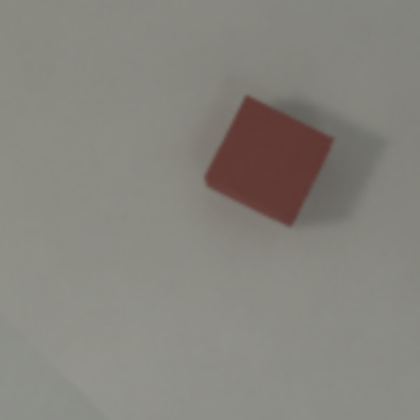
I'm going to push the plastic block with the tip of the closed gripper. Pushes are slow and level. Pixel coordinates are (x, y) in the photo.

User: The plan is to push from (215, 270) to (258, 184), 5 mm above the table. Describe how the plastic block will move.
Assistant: It slides along with almost no turn.
